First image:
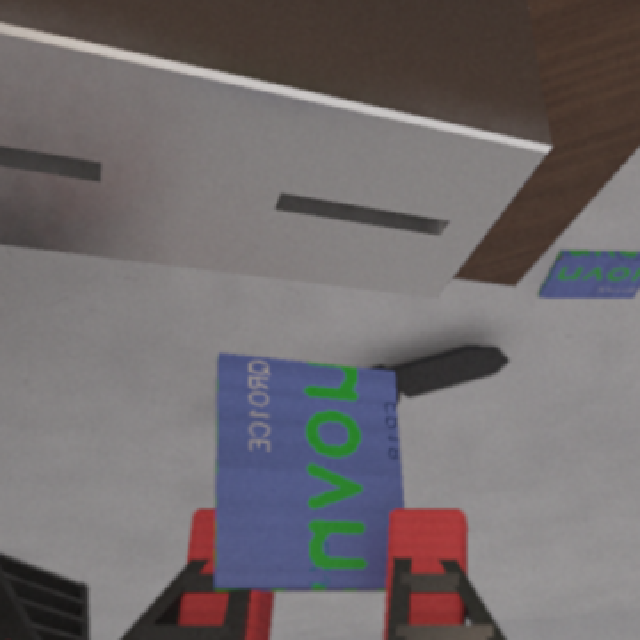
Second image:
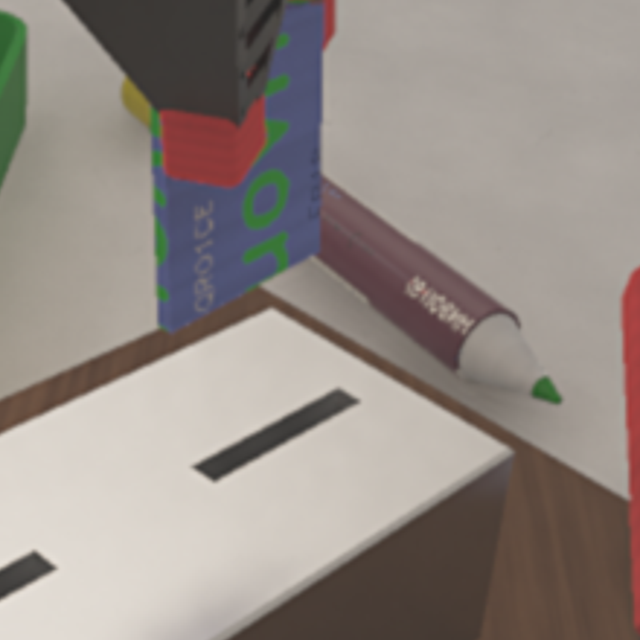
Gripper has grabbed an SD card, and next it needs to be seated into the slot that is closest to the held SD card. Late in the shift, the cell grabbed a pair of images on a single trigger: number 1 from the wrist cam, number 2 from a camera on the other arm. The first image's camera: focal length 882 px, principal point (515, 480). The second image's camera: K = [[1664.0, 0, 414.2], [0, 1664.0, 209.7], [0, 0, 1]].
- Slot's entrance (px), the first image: (365, 215)
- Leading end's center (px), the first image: (308, 365)
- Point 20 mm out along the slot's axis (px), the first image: (376, 335)
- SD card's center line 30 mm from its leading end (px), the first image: (315, 574)
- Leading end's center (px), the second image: (242, 288)
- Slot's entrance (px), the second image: (279, 432)
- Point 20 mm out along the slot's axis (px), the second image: (293, 295)
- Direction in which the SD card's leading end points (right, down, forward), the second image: [-0.04, 0.88, 0.47]
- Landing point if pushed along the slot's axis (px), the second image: (227, 468)
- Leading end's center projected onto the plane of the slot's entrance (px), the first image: (297, 208)

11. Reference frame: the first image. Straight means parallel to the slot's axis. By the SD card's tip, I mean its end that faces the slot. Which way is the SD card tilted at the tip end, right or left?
Right

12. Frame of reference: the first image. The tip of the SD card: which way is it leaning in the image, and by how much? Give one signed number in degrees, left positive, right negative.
-2°

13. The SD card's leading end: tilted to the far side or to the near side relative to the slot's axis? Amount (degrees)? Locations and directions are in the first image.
Far side, 4°

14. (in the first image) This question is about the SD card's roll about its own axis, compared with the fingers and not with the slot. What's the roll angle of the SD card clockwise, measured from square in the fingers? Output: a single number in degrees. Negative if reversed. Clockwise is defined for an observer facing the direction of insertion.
24

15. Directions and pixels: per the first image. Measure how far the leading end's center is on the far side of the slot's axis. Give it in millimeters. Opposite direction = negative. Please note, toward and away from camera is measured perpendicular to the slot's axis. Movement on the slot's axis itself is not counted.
-2.2

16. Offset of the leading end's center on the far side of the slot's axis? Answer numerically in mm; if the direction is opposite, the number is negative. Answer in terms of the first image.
-2.2
